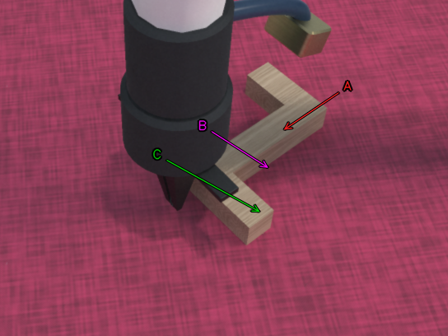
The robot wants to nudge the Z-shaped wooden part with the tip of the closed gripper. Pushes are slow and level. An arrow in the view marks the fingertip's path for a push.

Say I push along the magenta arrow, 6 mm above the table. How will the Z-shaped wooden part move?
It slides, and turns counterclockwise by about 20° (seen from above).
